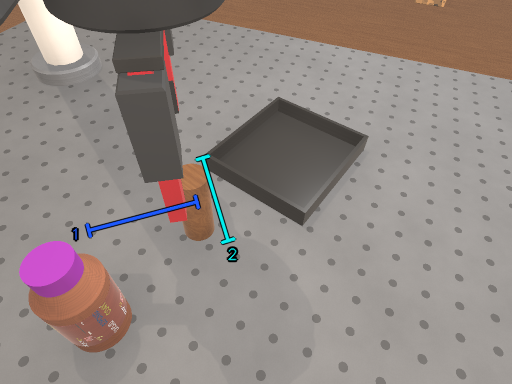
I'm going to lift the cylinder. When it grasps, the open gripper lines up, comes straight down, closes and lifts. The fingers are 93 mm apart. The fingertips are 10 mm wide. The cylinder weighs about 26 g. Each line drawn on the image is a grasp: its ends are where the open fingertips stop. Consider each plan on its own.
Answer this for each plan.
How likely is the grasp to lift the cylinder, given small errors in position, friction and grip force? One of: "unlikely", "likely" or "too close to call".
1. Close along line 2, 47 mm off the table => unlikely
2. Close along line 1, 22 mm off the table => unlikely
